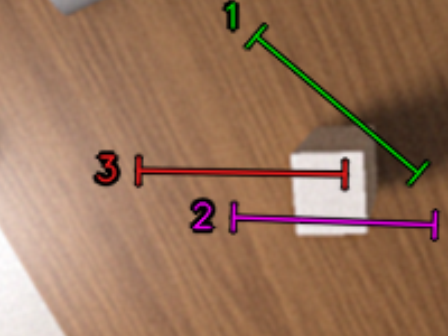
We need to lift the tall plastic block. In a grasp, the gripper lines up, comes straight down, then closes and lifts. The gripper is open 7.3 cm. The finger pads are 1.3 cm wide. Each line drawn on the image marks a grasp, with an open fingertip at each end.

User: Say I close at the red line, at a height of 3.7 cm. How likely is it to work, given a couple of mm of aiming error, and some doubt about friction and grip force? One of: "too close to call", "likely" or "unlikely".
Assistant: unlikely
